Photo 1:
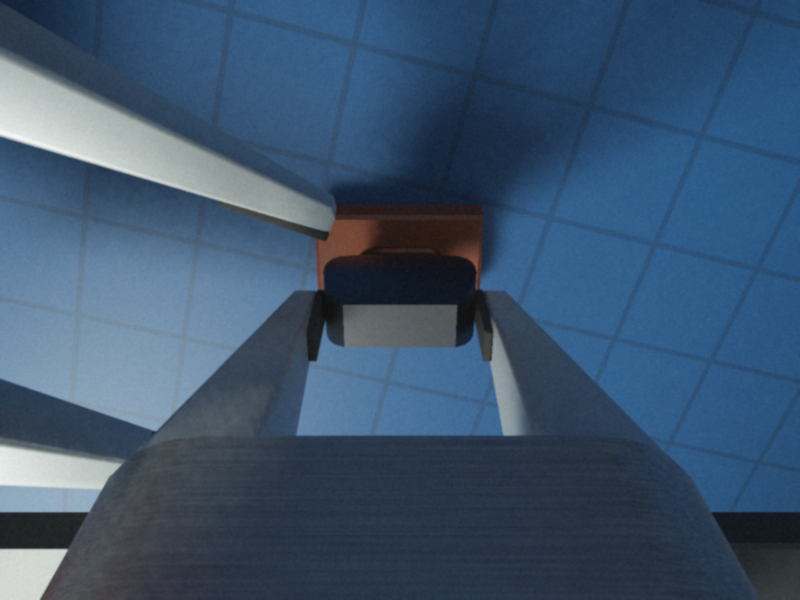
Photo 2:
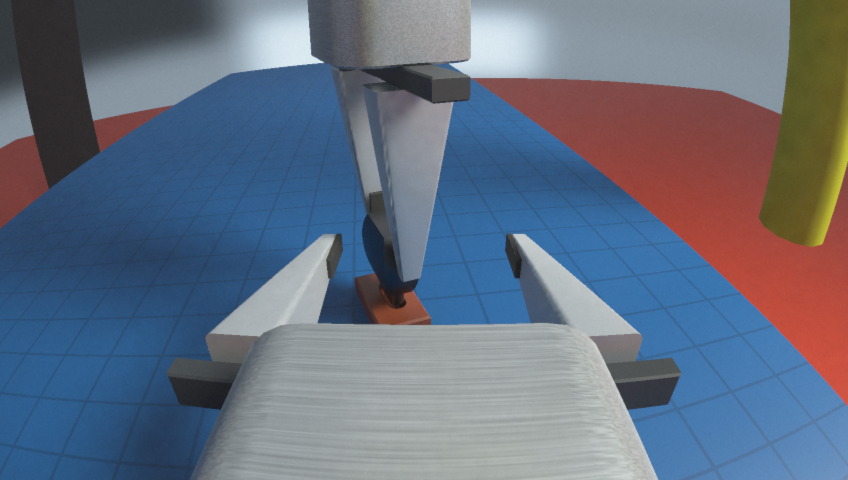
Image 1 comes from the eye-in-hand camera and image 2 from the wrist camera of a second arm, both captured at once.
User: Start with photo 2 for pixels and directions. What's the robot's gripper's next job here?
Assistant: It's lined up and straight, so push it straight in.

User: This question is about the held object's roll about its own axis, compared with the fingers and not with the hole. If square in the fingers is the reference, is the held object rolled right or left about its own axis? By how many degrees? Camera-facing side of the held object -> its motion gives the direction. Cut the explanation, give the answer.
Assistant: 0°
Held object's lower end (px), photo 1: [400, 263]
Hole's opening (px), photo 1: [400, 262]
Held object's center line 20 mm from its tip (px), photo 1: [400, 301]
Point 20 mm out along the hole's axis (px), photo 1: [400, 299]
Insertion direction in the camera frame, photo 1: [0.00, -0.42, 0.91]
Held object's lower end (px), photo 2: [391, 292]
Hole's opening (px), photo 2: [391, 294]
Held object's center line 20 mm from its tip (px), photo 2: [388, 249]
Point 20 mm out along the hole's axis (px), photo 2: [389, 251]
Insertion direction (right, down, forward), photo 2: [0.02, 0.87, 0.48]
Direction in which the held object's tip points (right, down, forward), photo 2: [0.02, 0.87, 0.48]
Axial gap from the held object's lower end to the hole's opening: 0.9 mm
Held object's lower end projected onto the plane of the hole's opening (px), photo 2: [391, 294]
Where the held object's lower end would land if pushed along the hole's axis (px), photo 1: [400, 262]

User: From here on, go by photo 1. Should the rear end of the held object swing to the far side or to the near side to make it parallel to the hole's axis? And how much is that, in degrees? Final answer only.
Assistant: 0°
